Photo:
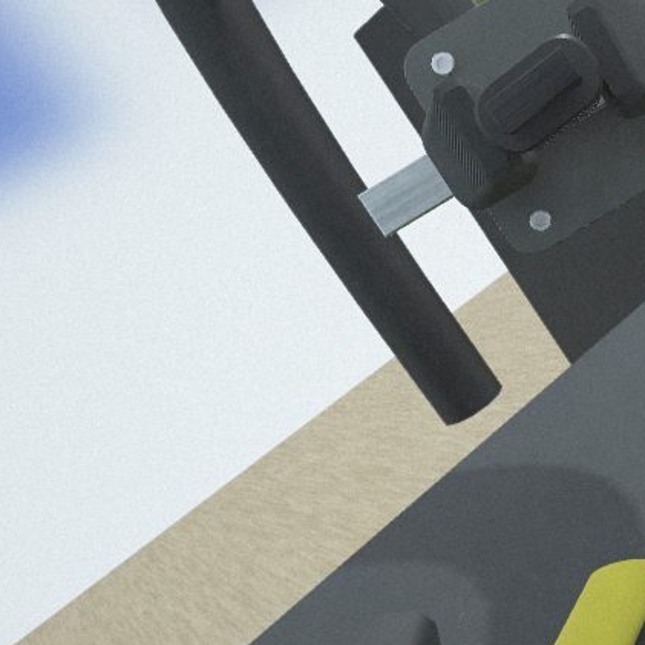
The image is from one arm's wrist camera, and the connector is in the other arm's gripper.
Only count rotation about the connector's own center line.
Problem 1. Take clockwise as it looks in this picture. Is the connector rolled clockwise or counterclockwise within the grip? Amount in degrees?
counterclockwise, 5.7 degrees
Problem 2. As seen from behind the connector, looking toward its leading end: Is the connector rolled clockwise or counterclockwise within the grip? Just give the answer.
clockwise
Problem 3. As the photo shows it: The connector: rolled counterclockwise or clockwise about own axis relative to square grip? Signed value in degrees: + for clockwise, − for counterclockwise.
-5.7
